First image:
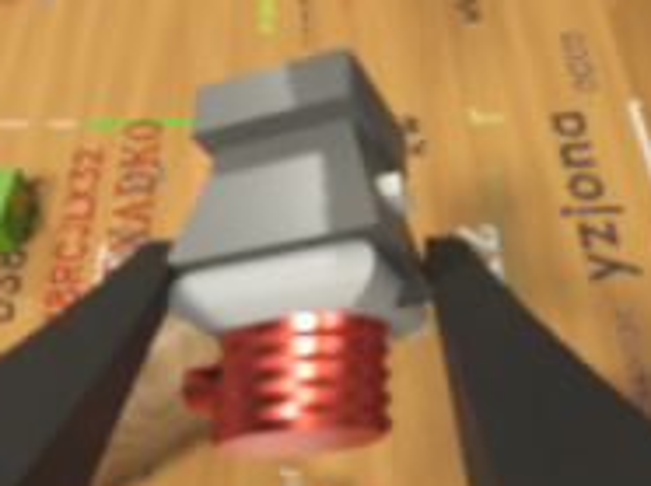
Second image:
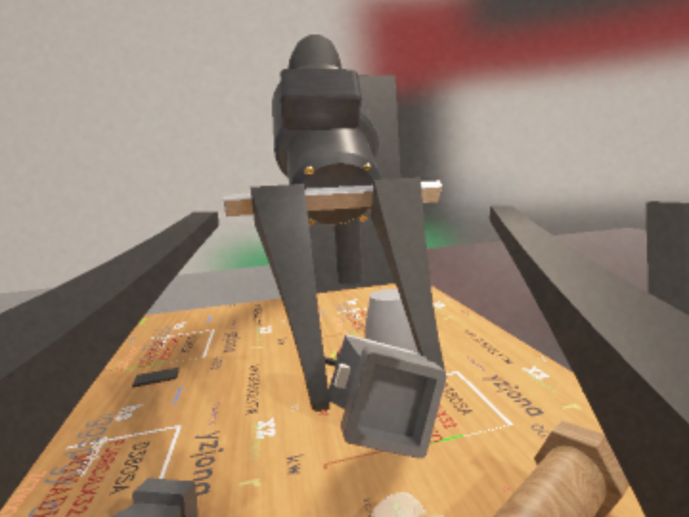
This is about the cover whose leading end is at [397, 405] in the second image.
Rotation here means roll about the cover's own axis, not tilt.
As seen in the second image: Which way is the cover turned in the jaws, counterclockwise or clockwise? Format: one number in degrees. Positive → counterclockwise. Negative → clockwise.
-22
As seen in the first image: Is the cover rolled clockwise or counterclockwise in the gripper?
Counterclockwise
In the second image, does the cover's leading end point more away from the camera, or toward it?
Toward
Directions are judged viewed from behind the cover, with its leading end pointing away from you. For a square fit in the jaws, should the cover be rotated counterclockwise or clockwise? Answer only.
Clockwise
